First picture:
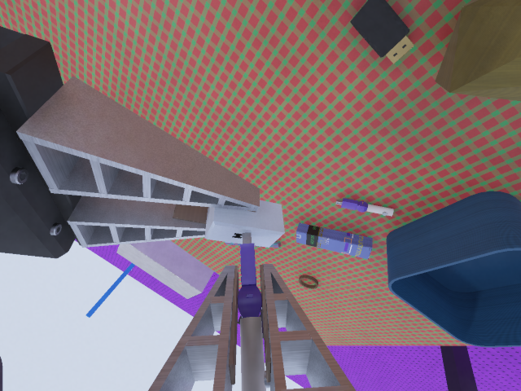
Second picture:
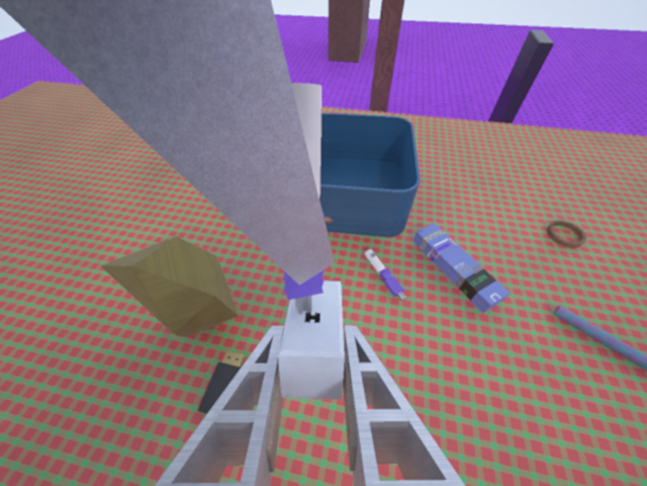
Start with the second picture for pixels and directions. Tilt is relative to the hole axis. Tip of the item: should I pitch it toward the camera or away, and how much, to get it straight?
Away, 2°

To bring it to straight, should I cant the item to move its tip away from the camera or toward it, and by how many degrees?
Tip away from the camera, 2°

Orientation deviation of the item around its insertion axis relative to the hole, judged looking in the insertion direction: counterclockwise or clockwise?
counterclockwise

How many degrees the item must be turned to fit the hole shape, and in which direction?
22° clockwise

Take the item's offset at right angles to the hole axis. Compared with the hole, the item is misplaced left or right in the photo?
Left

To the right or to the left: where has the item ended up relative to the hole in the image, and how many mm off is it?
To the left, 2.6 mm

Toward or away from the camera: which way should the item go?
Toward the camera

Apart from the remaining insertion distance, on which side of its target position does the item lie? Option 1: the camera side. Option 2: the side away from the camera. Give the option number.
2
